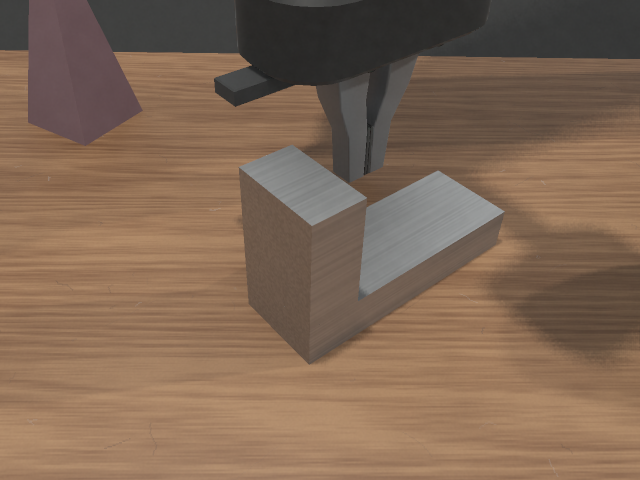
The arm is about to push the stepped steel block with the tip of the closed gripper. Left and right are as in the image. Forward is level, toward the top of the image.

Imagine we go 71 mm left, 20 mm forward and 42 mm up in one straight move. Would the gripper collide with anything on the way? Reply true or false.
false
